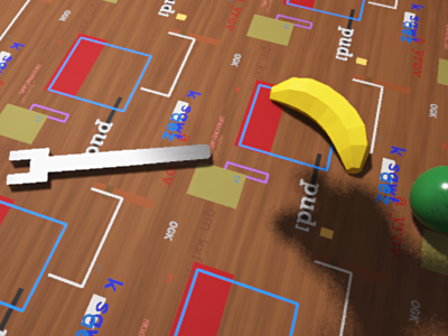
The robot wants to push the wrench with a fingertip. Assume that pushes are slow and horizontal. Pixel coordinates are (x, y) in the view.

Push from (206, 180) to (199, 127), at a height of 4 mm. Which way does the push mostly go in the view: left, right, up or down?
up

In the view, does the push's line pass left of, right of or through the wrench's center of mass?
Right of it

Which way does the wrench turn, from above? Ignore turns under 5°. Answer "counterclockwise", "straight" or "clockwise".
counterclockwise
